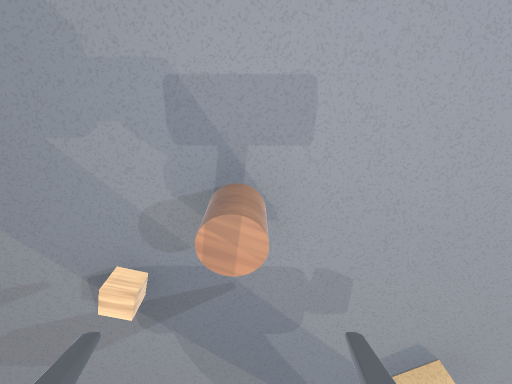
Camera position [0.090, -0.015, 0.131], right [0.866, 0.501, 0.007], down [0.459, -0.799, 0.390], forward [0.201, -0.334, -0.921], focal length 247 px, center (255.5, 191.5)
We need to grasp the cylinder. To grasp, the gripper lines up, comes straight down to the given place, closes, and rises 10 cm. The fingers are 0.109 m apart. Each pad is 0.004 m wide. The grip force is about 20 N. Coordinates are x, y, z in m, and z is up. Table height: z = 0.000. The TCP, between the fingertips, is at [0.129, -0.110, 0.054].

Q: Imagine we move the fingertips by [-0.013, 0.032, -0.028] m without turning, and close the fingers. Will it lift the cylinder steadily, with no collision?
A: Yes

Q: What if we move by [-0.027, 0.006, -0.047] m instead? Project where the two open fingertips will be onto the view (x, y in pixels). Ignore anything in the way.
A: [103, 239] and [288, 240]

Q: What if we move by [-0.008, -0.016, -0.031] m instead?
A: [109, 297] and [298, 298]
